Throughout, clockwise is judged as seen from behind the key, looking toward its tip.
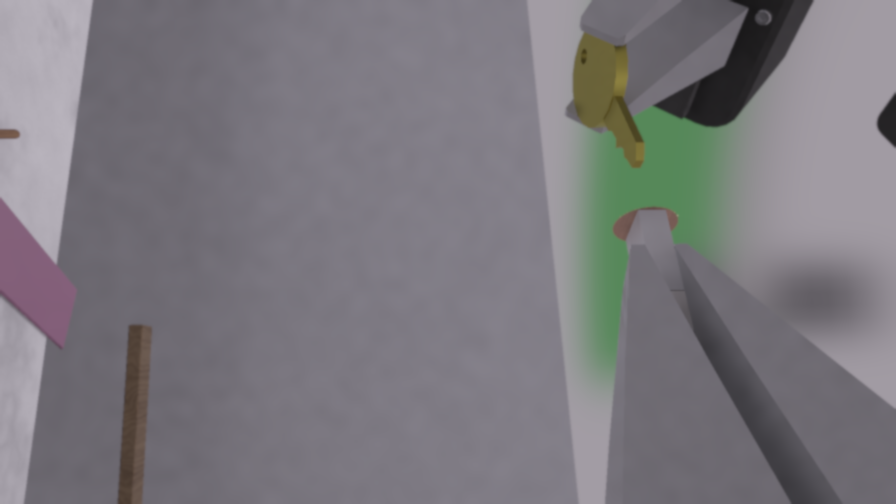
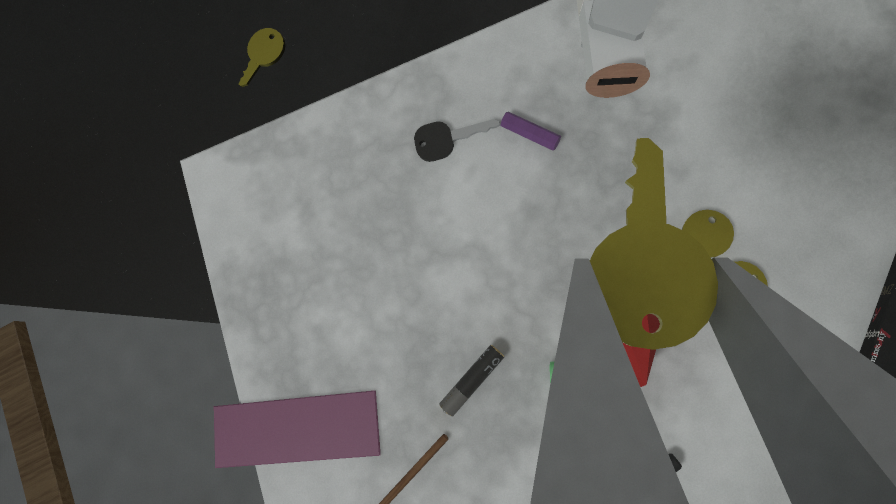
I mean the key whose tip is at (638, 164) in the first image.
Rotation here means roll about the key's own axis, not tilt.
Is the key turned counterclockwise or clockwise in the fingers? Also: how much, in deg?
Counterclockwise, 9 degrees
